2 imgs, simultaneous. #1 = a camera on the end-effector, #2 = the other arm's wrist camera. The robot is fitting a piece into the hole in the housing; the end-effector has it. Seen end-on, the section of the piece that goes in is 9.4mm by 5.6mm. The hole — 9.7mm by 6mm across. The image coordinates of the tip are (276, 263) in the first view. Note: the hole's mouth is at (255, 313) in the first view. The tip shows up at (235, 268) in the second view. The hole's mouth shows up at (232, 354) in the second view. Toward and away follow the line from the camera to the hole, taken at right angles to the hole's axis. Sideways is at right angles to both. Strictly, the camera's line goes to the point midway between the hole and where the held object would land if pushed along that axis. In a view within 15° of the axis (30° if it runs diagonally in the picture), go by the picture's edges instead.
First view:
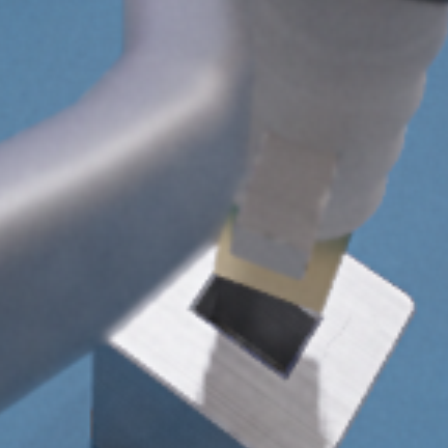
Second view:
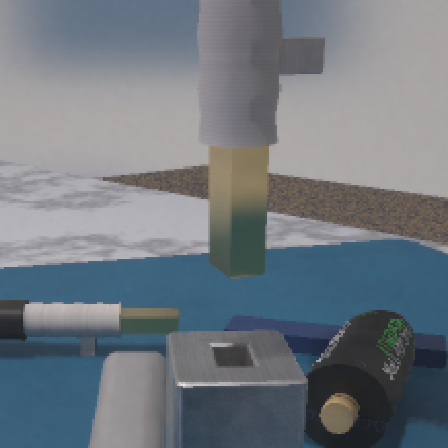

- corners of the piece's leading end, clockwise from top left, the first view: (234, 215), (337, 252), (319, 312), (214, 273)
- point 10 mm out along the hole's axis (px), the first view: (268, 278)
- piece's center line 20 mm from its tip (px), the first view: (304, 156)
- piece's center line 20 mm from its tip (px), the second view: (238, 133)
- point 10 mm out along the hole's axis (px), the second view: (235, 294)
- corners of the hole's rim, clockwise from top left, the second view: (211, 344), (246, 343), (255, 365), (218, 365)
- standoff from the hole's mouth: 14.2 mm
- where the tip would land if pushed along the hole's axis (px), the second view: (232, 354)
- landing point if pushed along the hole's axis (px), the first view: (256, 313)
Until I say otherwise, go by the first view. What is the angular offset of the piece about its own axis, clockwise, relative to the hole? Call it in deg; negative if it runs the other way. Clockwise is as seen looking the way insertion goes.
-14.4
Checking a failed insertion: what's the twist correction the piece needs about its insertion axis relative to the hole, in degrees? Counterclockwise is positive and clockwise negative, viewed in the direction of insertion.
-14.4°
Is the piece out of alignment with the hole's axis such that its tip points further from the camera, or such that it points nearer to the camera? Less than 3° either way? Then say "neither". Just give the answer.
neither
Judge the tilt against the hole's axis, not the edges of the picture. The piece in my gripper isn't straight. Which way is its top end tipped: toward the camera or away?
Away from the camera.
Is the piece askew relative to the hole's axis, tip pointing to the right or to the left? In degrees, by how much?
2.4° right
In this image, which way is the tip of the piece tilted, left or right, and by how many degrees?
Right, 2.4 degrees
